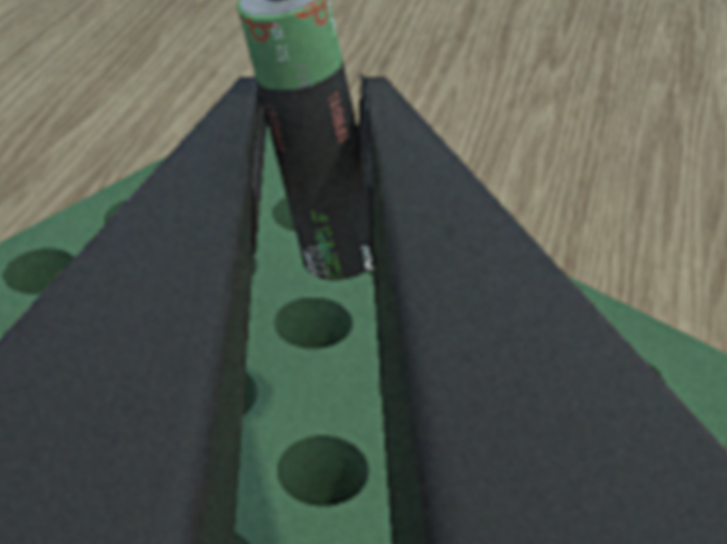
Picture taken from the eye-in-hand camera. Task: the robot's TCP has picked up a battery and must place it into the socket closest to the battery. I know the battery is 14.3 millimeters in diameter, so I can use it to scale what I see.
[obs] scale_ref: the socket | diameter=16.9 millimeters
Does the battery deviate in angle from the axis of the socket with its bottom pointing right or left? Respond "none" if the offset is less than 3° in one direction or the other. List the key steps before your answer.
Bottom at (344, 254)
30 mm back along its center line: (307, 104)
If it were straight, that would be at (345, 99)
The difference has a component of 38.1 px left
At about 6.21 px/mm, that's 38.1 / 6.21 = 6.1 mm
Its upper end leans asin(6.1 / 30) = 12° that way, so its bottom points right
Final answer: Right
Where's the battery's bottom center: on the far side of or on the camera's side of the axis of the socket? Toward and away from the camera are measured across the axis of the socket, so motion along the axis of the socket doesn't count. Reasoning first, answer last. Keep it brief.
Bottom at (344, 254), socket at (323, 469)
Gap along the axis ≈ 44.7 mm
Pushed straight in, it lands at (341, 457)
Its miss has a component of 12.8 px away from the camera
Scale that way ≈ 4.2 px/mm
Offset = 12.8 / 4.2 = 3.0 mm
Final answer: Far side
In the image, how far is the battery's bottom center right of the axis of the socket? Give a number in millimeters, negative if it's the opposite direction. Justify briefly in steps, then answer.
Bottom at (344, 254), socket at (323, 469)
Gap along the axis ≈ 44.7 mm
Pushed straight in, it lands at (341, 457)
Its miss has a component of 18.7 px right
Scale that way ≈ 5.47 px/mm
Offset = 18.7 / 5.47 = 3.4 mm
Final answer: +3.4
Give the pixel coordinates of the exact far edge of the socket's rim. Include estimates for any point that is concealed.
(323, 434)
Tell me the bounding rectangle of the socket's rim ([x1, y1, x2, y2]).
[276, 435, 369, 506]
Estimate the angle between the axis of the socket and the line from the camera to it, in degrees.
45°
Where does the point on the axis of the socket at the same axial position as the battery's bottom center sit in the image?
(323, 265)
